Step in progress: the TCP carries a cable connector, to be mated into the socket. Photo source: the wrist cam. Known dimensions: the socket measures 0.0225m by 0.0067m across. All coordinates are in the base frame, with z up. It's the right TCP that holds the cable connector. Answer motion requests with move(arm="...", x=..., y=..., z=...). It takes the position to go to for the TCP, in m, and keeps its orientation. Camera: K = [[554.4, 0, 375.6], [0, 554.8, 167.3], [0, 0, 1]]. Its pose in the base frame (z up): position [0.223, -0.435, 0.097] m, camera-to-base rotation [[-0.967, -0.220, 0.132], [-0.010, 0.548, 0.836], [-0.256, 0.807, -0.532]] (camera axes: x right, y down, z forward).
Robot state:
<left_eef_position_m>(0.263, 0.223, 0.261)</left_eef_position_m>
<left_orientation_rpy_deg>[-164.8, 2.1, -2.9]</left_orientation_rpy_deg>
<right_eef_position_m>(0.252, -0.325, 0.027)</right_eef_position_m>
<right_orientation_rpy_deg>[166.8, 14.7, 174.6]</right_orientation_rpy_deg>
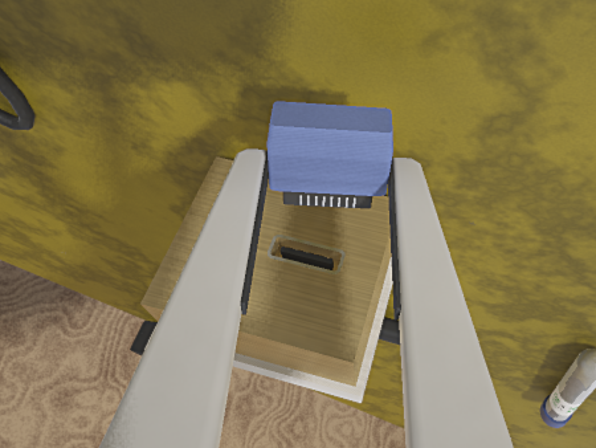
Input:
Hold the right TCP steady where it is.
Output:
move(arm="right", x=0.252, y=-0.325, z=0.027)

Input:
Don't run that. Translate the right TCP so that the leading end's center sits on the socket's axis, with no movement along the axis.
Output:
move(arm="right", x=0.263, y=-0.325, z=0.025)
